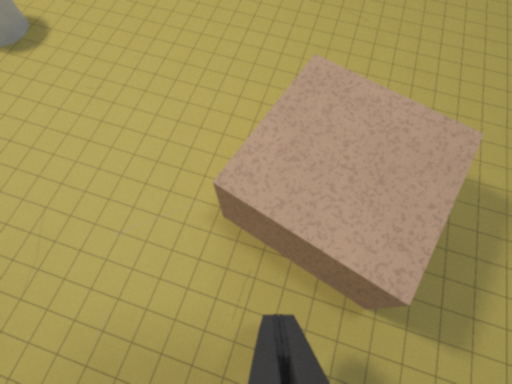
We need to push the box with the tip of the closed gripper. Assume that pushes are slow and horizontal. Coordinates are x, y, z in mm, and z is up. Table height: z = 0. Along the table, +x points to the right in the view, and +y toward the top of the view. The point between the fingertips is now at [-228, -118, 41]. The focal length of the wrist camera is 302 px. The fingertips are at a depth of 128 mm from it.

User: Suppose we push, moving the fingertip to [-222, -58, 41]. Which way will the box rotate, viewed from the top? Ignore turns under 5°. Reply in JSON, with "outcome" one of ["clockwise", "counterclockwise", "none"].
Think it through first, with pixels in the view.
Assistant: The push goes from [277, 327] to [287, 196].
In the view, it goes mostly up.
The center of mass is at [340, 179]. Projected to the push's height, it's at [347, 166].
The push's line passes left of the center of mass.
Pushing up, left of the center of mass, turns it clockwise.
Answer: {"outcome": "clockwise"}
